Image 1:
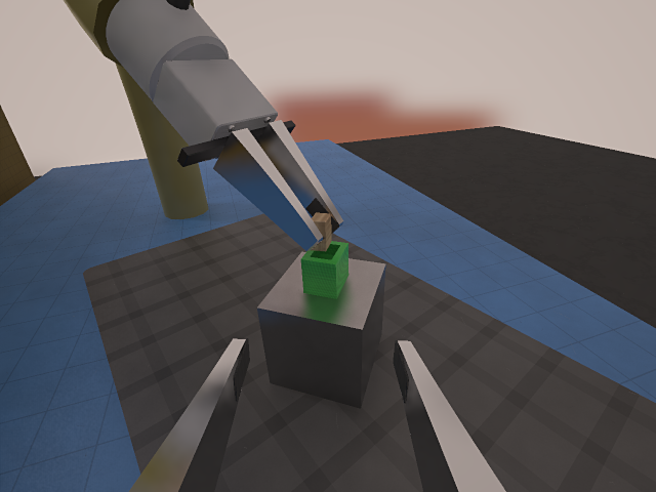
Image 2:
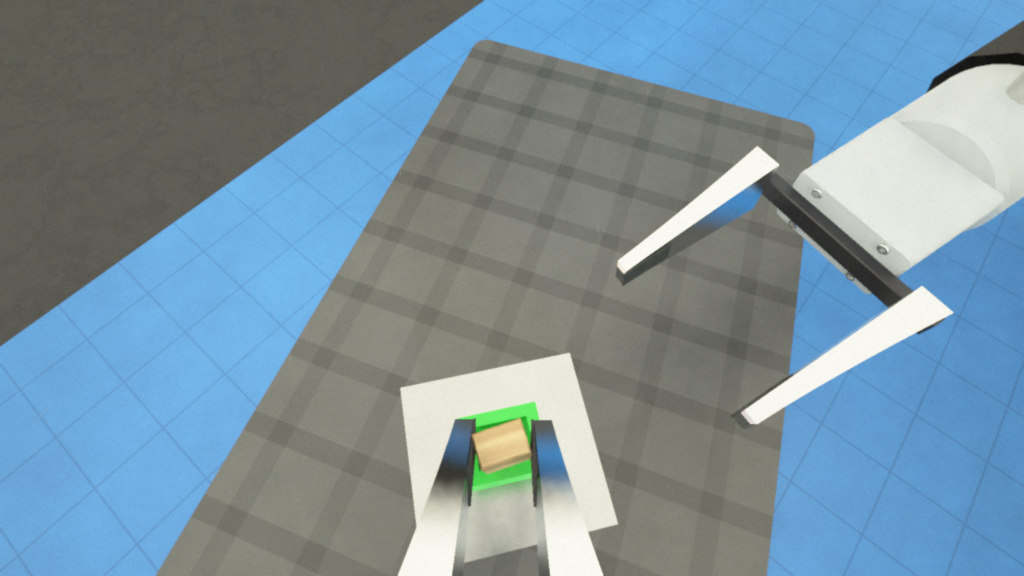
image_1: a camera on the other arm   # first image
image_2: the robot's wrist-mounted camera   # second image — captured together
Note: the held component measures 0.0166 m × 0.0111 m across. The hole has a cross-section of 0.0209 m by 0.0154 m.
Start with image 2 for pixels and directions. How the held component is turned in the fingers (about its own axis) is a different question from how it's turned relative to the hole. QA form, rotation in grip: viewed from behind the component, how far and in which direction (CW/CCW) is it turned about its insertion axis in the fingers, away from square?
18° CCW

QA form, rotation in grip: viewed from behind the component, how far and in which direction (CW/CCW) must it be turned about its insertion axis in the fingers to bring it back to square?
18° CW

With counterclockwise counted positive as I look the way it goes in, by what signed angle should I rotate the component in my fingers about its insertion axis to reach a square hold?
-18°

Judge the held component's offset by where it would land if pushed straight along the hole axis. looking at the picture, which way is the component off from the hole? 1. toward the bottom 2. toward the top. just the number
1

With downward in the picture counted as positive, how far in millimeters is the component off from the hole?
+3.1 mm

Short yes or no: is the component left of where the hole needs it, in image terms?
No

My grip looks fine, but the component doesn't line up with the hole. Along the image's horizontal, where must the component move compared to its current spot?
To the left of it.

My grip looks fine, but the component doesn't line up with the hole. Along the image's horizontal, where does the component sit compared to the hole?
To the right of it.

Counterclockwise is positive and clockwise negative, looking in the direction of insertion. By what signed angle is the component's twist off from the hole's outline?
+6°

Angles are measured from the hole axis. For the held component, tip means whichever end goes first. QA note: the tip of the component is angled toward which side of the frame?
Right

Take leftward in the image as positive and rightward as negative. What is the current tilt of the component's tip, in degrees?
-5°

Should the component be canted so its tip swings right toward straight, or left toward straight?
Left
